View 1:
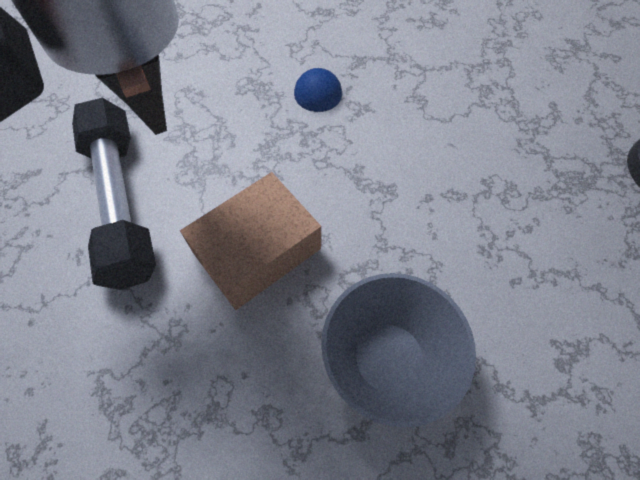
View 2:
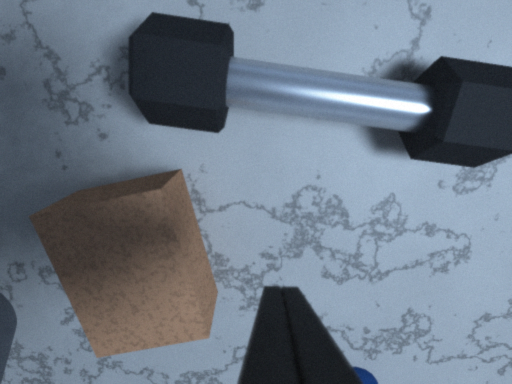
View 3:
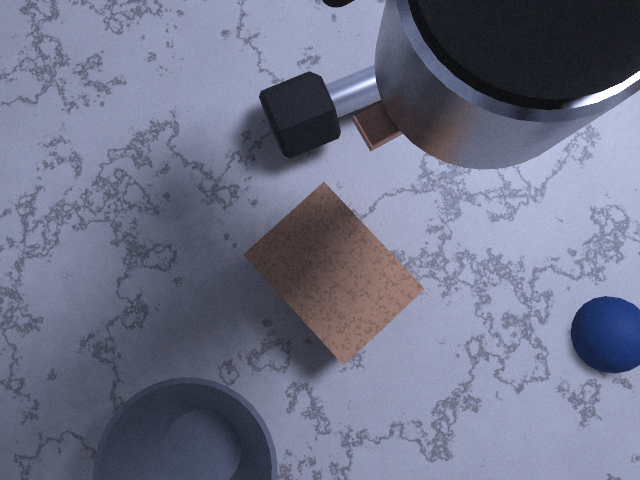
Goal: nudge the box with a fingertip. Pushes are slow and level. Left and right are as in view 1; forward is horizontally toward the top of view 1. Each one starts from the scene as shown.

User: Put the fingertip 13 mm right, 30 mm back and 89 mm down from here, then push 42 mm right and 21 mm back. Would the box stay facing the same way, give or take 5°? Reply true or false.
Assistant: true

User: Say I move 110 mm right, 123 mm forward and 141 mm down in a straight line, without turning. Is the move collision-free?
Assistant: No.

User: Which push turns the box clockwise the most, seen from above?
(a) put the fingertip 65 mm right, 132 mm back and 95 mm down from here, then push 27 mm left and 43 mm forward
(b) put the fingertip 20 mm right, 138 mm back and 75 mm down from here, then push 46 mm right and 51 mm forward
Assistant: (a)

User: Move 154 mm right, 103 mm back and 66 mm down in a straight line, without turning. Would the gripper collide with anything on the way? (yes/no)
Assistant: yes
